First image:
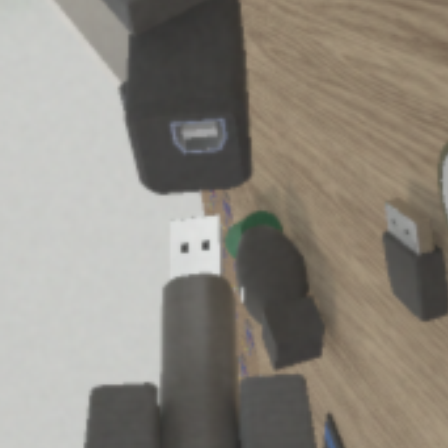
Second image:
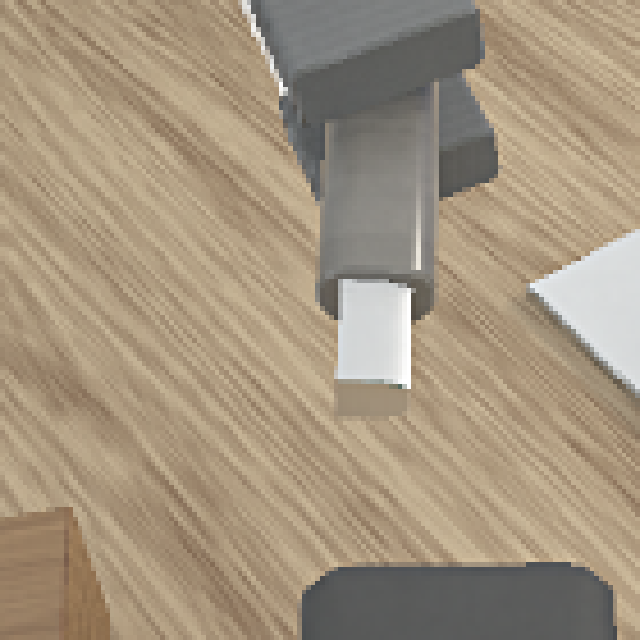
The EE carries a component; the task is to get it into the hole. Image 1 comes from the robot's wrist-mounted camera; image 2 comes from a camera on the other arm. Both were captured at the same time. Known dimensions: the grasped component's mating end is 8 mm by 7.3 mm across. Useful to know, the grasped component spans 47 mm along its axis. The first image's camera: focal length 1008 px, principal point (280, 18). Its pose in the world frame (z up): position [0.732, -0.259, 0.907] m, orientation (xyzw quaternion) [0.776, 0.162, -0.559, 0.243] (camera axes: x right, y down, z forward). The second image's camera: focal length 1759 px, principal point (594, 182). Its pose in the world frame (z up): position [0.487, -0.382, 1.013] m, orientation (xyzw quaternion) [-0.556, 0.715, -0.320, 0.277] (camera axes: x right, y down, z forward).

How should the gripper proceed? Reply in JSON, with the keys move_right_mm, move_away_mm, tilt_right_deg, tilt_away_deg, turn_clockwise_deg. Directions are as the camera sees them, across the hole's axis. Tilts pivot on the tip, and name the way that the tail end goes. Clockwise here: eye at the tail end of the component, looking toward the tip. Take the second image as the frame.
{"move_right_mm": 3.4, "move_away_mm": -0.1, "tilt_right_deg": 0, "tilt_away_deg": 0, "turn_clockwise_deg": 4}
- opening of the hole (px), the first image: (199, 136)
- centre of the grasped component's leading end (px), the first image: (198, 229)
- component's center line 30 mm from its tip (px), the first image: (200, 403)
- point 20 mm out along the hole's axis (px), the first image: (201, 228)
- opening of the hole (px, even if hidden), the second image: (402, 614)
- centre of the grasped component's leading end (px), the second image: (372, 401)
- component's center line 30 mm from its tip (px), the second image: (381, 159)
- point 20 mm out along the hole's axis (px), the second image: (406, 422)
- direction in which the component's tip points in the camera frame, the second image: [0.04, 0.82, -0.58]
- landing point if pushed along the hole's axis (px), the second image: (365, 615)
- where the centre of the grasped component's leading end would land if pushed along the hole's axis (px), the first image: (197, 124)
